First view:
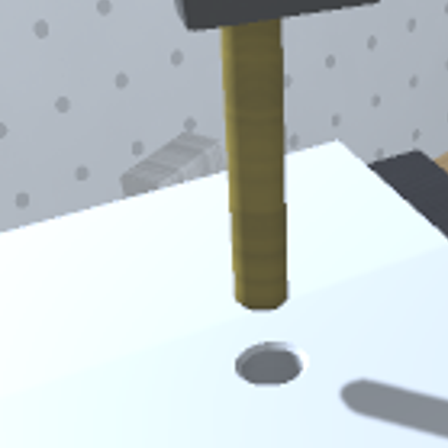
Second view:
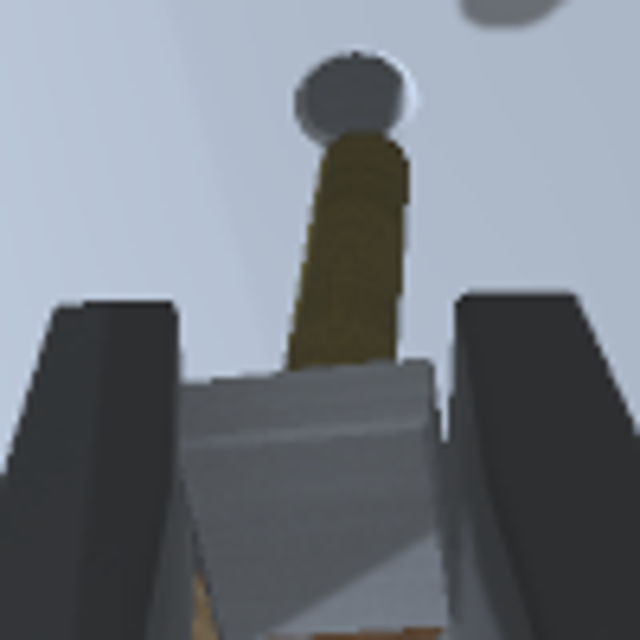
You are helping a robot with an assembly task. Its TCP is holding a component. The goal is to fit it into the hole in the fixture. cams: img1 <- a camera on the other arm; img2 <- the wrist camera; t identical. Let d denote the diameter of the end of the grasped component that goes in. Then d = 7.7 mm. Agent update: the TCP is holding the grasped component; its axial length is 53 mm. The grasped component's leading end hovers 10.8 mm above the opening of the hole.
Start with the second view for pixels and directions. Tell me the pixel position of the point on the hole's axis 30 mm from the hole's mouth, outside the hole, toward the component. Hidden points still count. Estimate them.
(381, 302)
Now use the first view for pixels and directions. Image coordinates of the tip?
(261, 302)
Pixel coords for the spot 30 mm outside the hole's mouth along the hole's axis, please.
(240, 178)
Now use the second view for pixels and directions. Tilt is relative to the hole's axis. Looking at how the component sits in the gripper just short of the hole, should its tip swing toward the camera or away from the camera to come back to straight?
Its tip should swing 9° toward the camera.
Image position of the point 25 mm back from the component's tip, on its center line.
(347, 309)
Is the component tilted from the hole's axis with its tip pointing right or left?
Right
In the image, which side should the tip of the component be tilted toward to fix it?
Left
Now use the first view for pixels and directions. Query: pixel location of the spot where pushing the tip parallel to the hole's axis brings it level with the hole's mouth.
(271, 363)
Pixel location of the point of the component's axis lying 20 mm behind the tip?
(256, 163)
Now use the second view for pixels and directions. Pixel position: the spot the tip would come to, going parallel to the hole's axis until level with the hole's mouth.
(356, 103)
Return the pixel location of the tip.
(364, 167)
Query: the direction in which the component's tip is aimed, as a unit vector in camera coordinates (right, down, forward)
[0.17, -0.61, 0.77]
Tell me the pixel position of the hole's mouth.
(356, 103)
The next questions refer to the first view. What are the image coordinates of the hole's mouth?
(271, 363)
